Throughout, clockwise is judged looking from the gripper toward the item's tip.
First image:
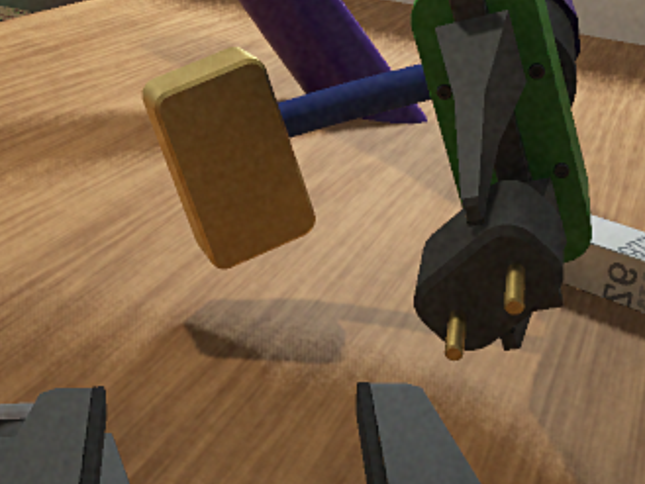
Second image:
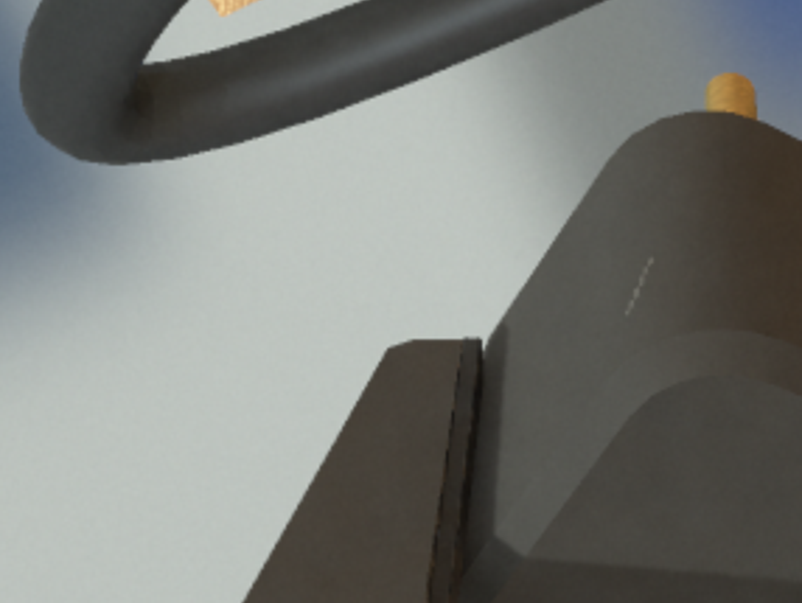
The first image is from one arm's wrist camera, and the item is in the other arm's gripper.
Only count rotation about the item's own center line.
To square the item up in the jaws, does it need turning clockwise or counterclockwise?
Counterclockwise
